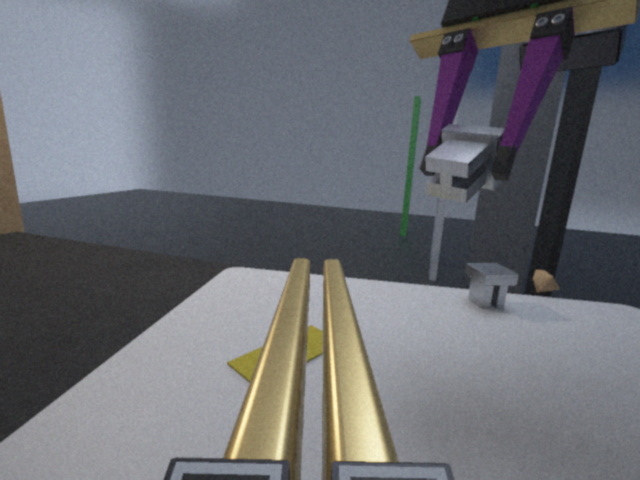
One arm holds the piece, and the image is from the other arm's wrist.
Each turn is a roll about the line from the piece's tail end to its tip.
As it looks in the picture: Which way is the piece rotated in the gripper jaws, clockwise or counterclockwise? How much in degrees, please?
Clockwise, 5°
